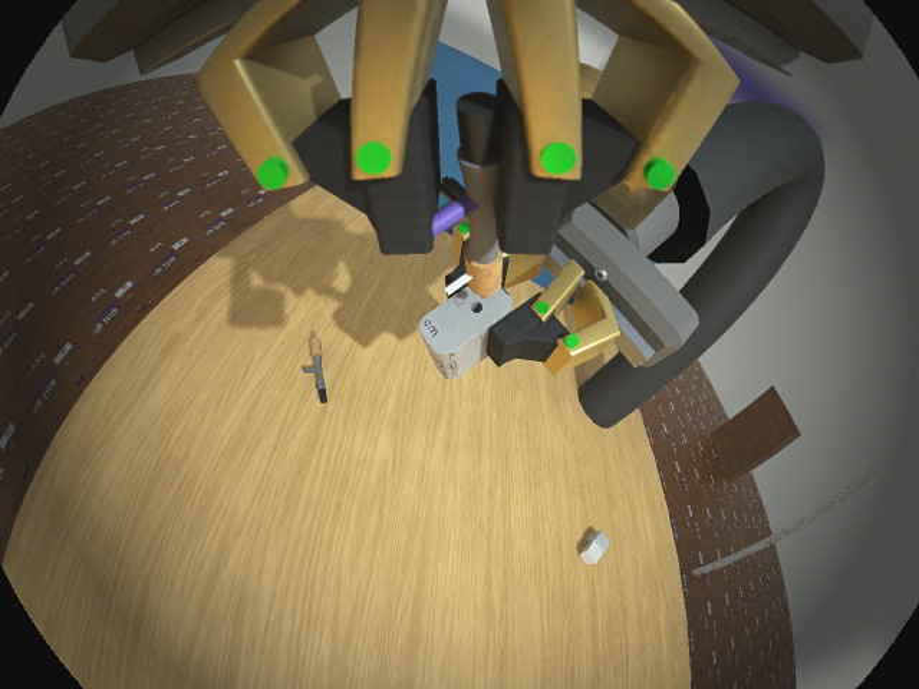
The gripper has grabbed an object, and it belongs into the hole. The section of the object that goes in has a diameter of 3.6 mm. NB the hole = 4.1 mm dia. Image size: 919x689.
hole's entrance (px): [476, 307]
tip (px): [484, 293]
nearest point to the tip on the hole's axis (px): [476, 292]
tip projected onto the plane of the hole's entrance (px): [483, 307]

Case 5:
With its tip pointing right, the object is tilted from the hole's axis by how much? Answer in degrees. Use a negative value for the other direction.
2

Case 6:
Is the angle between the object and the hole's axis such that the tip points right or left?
right

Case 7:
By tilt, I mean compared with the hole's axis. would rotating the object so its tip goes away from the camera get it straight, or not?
no

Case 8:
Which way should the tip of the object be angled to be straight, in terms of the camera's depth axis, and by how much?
Toward the camera, 6°
